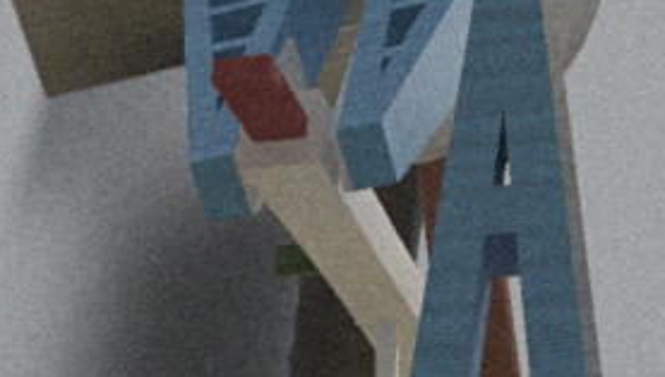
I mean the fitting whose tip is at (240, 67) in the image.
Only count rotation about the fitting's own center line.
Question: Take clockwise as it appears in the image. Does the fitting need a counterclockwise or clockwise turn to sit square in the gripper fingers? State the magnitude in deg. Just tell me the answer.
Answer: 7° counterclockwise

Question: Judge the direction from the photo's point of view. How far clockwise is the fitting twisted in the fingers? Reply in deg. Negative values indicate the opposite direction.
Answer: 7

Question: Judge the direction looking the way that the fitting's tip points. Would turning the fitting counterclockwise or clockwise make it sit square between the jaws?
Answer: Clockwise

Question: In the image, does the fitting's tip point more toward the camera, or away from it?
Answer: Toward
